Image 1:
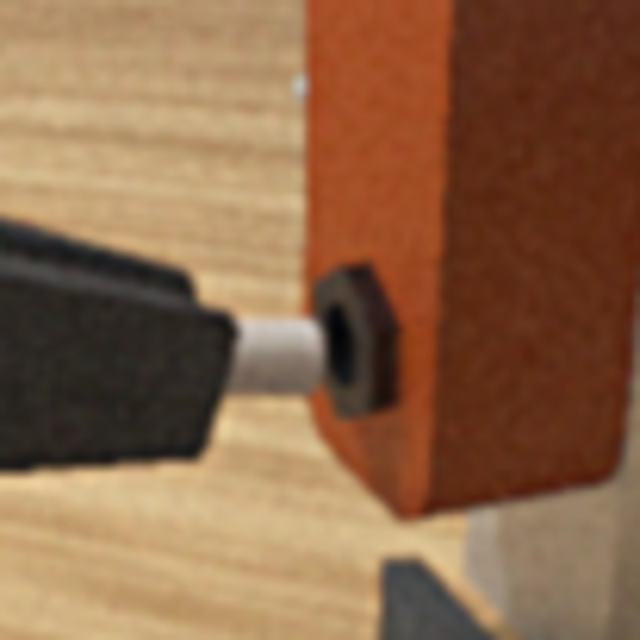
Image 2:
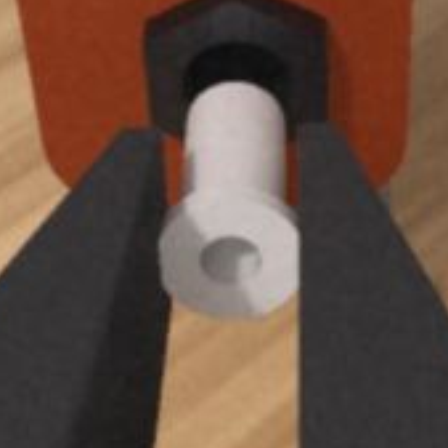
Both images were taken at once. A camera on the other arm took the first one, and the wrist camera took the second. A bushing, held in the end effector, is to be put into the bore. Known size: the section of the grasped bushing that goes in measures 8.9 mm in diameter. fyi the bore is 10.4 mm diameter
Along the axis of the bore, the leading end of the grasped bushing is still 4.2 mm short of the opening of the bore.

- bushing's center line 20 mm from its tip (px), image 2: (231,255)
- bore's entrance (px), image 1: (339,344)
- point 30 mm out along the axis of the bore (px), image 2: (228,327)
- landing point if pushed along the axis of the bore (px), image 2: (237,95)

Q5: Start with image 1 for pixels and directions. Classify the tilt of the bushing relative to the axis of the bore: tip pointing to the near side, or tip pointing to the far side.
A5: far side

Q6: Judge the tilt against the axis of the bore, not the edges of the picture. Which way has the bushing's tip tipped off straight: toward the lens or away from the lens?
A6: Away from the lens, by 4°.
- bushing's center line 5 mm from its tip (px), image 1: (266,358)

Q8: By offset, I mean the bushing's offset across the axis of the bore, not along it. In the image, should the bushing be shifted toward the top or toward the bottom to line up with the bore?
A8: Toward the top

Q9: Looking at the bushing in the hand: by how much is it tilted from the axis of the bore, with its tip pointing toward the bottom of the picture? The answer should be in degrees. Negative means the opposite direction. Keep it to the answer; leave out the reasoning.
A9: 8

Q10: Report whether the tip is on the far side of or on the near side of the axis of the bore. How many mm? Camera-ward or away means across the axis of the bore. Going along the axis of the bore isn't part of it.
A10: far side, 1 mm
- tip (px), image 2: (236,124)
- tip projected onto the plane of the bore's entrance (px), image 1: (339,353)
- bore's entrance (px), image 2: (237,86)
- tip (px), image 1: (305,358)

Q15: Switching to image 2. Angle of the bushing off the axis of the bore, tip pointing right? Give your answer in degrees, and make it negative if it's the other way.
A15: 0
